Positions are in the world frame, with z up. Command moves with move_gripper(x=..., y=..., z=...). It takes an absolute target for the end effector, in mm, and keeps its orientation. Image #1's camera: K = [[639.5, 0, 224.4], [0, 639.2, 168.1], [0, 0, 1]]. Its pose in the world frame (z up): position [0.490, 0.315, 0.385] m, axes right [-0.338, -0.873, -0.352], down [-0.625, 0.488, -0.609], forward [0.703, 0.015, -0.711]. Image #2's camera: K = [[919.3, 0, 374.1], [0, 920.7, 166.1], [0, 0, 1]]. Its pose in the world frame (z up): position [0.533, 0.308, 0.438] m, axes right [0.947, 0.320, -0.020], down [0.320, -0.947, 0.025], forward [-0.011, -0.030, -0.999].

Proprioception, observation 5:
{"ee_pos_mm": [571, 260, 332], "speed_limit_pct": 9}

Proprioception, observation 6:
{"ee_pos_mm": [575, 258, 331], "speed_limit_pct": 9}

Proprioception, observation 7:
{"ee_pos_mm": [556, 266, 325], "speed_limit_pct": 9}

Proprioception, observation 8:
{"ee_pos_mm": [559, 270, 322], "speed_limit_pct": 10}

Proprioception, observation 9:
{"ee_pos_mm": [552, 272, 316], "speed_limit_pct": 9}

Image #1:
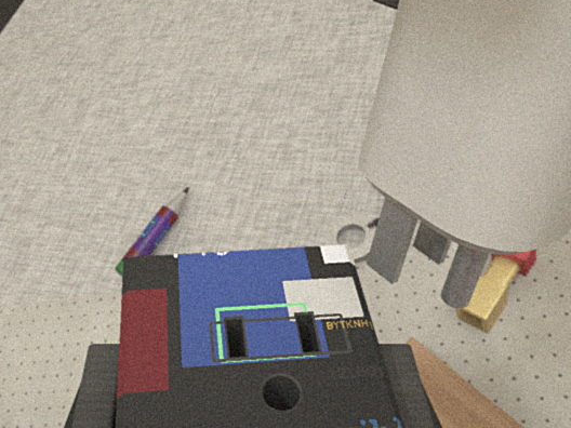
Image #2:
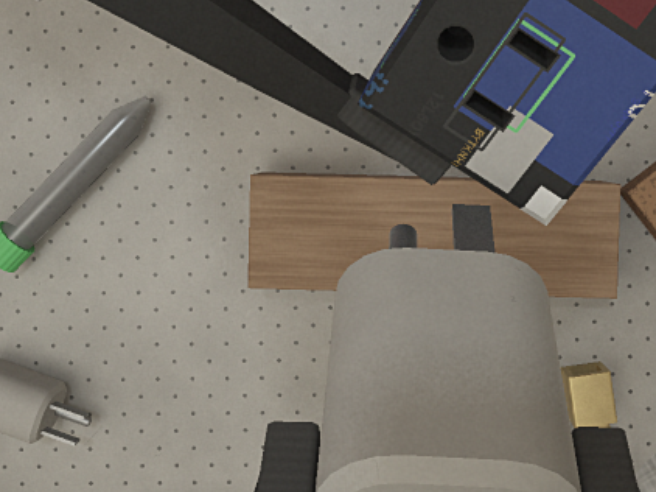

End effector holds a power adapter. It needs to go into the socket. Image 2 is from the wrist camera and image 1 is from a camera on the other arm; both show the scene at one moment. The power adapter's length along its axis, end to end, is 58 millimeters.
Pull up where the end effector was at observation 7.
[556, 266, 325]

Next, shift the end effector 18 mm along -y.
move_gripper(x=552, y=254, z=316)

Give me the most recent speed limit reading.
9%

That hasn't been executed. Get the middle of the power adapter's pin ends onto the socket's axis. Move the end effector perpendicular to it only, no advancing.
move_gripper(x=550, y=299, z=327)
